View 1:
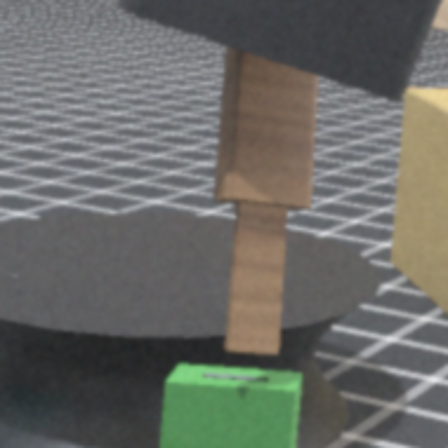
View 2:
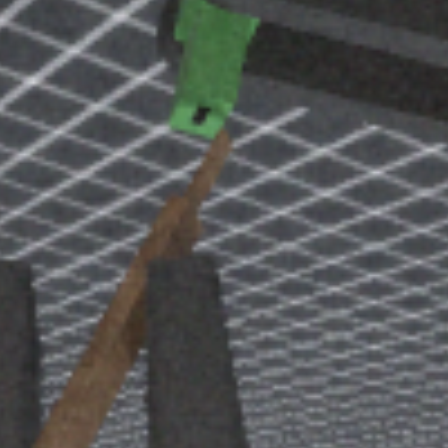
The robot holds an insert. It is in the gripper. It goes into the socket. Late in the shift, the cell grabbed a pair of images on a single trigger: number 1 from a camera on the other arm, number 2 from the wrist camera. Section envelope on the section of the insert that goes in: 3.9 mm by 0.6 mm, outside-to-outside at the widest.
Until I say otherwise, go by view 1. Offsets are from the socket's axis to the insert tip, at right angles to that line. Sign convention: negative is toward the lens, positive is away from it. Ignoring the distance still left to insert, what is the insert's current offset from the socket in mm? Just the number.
-3.5

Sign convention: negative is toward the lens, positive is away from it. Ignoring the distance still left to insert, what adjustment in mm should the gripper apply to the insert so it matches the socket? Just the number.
3.5

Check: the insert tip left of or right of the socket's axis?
Right

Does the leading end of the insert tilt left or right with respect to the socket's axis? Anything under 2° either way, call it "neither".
neither

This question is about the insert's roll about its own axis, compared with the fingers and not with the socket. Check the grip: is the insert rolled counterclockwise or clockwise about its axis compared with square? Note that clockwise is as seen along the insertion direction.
Counterclockwise

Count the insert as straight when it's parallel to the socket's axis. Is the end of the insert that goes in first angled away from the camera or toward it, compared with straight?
toward

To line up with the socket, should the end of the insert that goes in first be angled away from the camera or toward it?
away

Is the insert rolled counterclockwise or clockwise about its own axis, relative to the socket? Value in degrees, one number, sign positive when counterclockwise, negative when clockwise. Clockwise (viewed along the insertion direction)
31

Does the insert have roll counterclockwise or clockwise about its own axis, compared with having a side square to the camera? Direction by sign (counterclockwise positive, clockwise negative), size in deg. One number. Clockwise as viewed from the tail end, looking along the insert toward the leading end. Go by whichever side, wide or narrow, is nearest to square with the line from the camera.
25
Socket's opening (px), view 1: (235, 377)
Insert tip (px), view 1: (251, 352)
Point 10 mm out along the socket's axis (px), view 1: (247, 243)
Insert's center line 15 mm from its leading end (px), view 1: (266, 149)
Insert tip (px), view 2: (226, 137)
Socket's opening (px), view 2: (200, 115)
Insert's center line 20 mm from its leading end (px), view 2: (151, 279)
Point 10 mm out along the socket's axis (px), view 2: (185, 190)
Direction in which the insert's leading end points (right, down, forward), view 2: [0.46, -0.84, 0.28]
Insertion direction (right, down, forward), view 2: [0.20, -0.93, 0.31]
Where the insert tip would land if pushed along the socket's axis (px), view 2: (230, 117)
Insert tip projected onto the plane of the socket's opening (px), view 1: (248, 388)

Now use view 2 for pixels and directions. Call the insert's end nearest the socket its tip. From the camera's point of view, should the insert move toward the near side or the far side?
Toward the far side.

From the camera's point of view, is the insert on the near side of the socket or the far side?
The near side.
